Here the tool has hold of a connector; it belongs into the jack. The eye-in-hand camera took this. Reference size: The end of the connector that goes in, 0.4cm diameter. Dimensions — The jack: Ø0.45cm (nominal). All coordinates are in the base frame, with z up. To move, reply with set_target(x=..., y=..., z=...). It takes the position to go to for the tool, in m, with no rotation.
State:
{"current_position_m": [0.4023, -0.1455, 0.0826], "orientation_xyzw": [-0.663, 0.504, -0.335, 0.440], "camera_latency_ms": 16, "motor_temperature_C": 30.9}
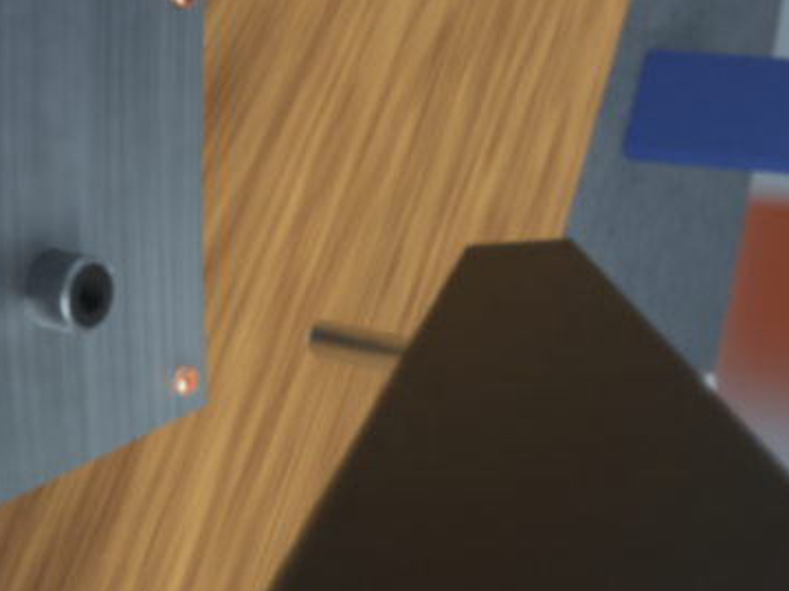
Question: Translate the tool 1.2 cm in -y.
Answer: set_target(x=0.4023, y=-0.1575, z=0.0826)

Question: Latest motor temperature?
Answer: 30.9 C
